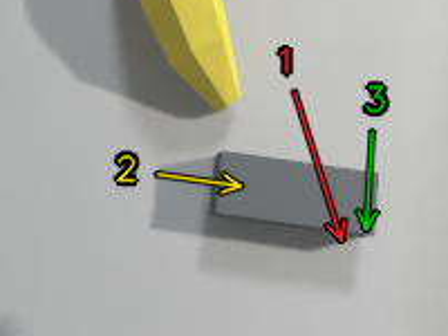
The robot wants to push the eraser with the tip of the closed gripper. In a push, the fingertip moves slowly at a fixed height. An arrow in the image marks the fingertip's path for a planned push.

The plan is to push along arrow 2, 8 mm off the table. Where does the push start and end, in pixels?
From (157, 174) to (240, 186)

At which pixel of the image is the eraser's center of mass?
(292, 194)

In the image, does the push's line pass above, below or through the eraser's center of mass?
Through it

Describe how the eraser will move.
It slides along with almost no turn.
